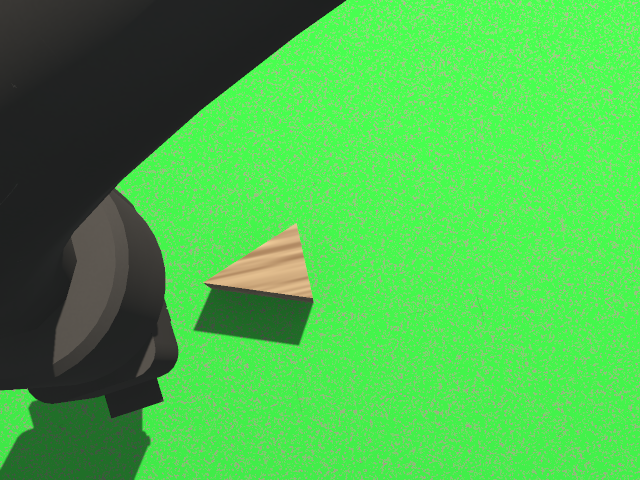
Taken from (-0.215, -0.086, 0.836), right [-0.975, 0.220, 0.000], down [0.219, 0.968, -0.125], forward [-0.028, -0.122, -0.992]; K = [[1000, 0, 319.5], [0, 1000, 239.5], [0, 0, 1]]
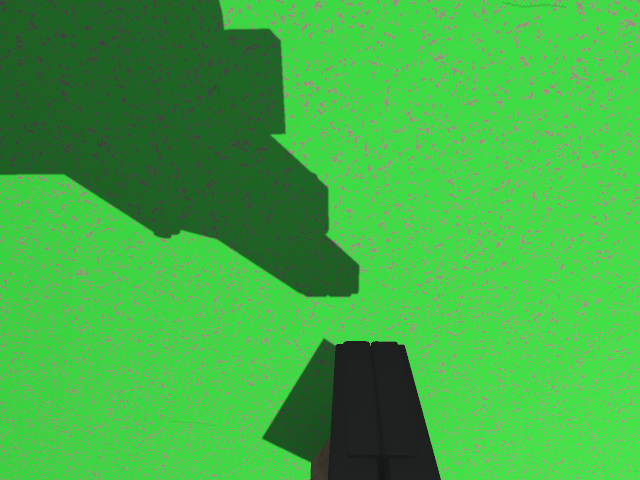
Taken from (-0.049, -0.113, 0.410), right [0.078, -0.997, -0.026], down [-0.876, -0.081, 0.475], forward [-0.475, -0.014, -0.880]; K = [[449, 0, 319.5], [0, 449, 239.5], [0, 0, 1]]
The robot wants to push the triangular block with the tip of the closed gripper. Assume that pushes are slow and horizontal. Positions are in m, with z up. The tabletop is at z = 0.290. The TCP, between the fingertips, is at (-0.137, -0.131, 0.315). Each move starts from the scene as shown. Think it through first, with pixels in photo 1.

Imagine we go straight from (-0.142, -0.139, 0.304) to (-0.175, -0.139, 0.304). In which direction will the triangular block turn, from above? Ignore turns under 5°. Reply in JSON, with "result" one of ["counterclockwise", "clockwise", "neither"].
Center of mass: (272, 271)
Path: (162, 296) to (224, 283)
The line of the push goes through the center of mass.
That leaves almost no lever to turn it.
Answer: {"result": "neither"}

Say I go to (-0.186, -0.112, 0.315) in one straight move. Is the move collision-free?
Path of the gripper's tip: (154, 312) to (254, 328)
Height above the table: 0.025 m to 0.025 m
Nothing is in the way.
Answer: Yes.
